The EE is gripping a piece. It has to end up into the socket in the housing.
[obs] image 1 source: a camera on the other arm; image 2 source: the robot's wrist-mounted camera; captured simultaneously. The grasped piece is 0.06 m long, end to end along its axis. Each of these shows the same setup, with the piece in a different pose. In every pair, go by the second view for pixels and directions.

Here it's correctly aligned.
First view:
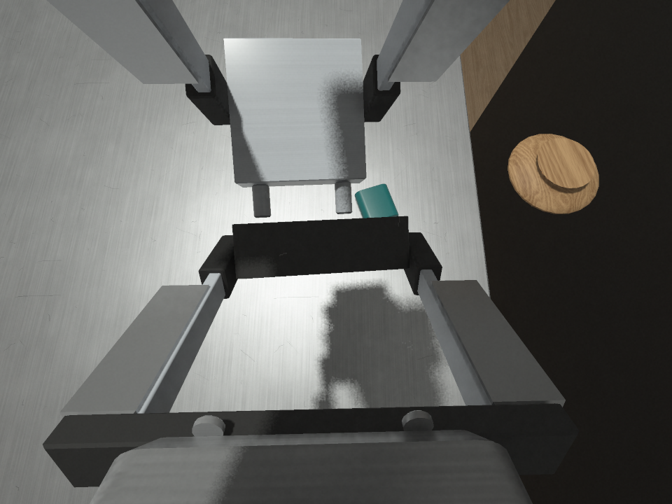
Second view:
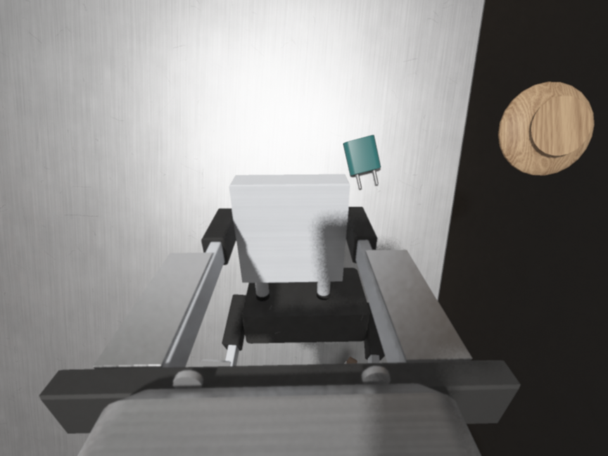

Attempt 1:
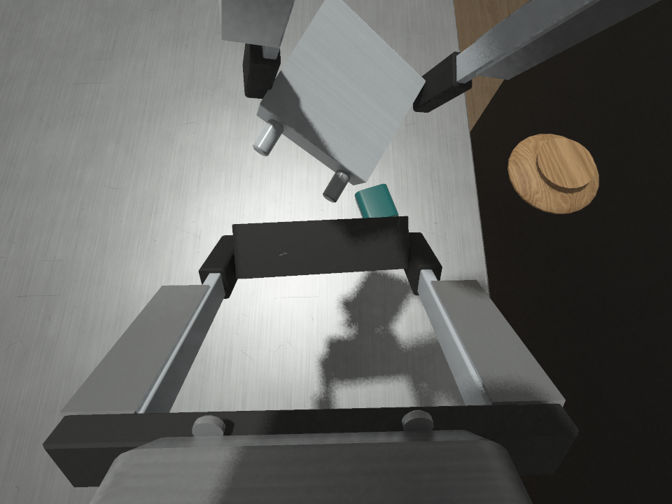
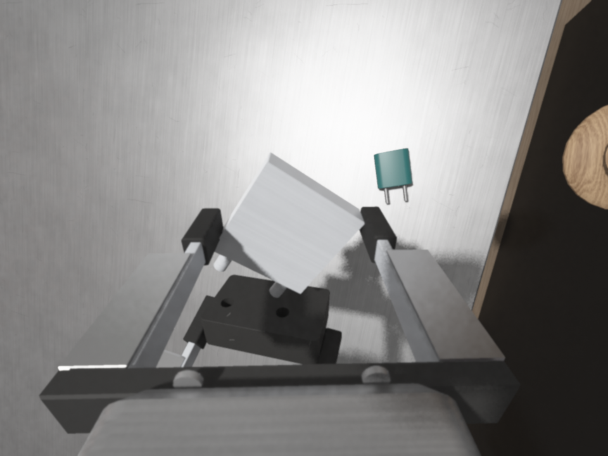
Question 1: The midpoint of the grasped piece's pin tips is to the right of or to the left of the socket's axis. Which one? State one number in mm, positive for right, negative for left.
-1.7
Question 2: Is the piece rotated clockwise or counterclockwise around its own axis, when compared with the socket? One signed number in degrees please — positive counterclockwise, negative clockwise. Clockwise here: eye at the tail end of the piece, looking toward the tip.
14.4
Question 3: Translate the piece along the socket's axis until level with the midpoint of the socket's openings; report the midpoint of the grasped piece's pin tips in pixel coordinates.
[250, 305]

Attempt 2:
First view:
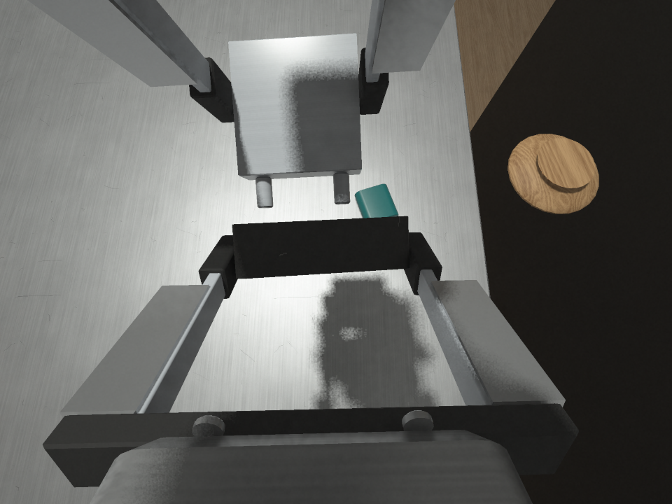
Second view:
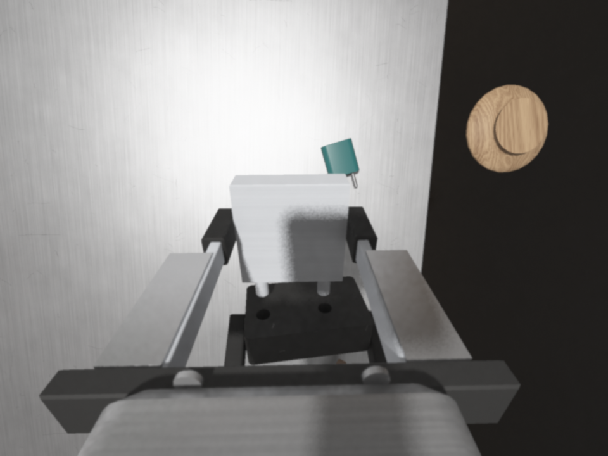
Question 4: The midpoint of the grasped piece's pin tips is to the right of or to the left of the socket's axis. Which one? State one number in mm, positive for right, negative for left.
-0.4
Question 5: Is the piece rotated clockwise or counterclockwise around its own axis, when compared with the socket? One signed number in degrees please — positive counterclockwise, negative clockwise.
-6.7
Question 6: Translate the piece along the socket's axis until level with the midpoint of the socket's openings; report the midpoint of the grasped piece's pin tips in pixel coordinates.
[293, 301]

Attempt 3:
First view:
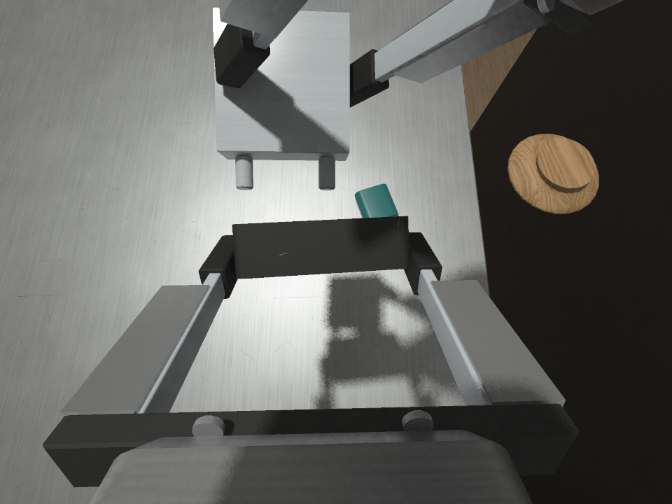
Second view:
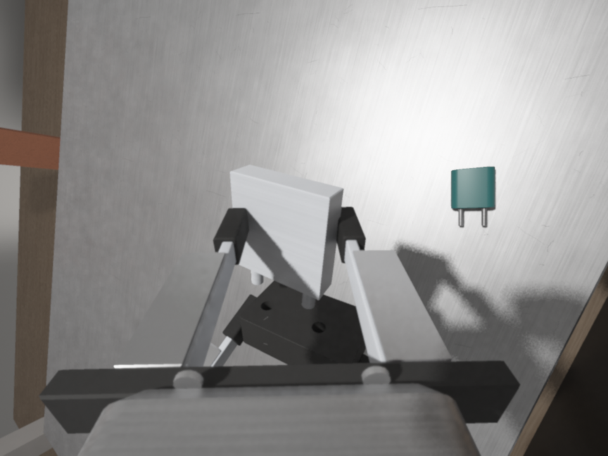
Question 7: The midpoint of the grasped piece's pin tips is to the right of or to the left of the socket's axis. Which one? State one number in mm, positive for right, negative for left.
-4.7
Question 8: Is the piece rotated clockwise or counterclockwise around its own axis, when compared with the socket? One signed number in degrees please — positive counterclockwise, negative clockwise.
-1.9
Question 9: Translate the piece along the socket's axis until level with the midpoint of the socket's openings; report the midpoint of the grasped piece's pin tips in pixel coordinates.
[282, 310]

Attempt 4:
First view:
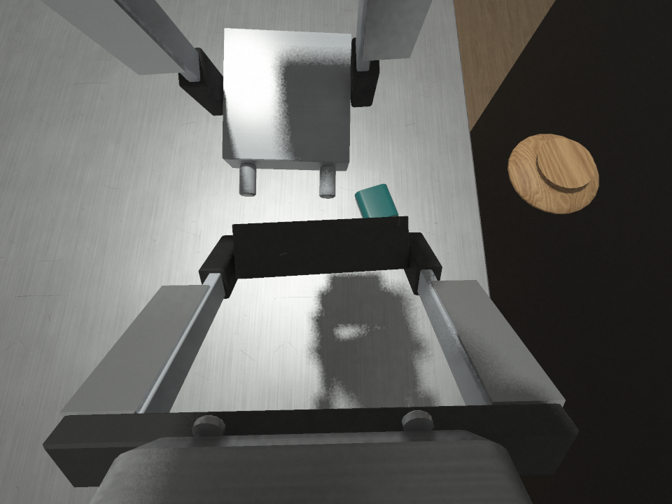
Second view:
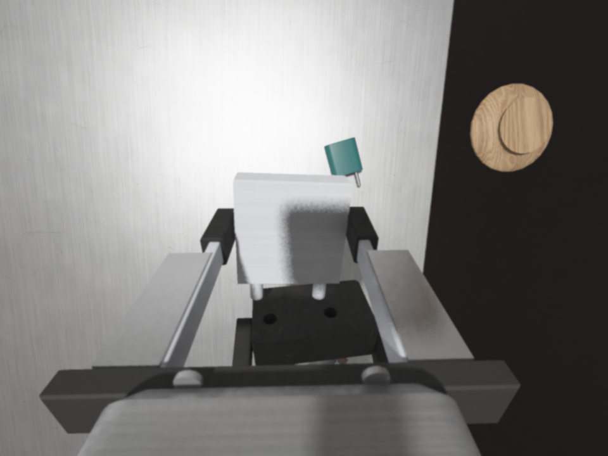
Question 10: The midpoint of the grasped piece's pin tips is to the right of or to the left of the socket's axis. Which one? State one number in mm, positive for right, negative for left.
-6.2
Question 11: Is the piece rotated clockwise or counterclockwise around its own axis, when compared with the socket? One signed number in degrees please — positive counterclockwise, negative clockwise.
-2.6
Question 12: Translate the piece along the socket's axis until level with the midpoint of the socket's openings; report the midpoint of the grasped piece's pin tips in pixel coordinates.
[288, 310]

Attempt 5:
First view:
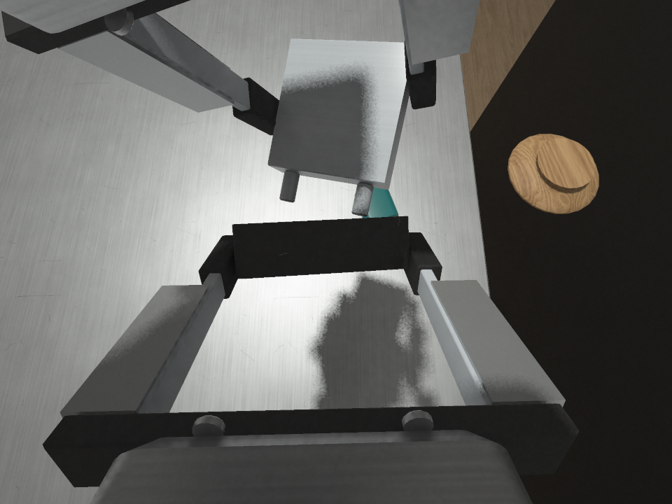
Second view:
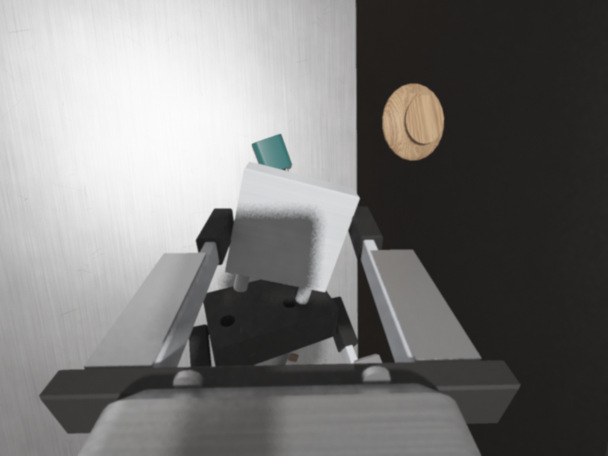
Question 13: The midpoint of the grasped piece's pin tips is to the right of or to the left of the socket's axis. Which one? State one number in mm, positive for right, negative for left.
5.9
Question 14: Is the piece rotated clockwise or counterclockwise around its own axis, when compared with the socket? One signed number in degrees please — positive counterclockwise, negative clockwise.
-22.5
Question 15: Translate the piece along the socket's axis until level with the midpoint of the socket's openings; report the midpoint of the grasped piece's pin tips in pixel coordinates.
[271, 302]
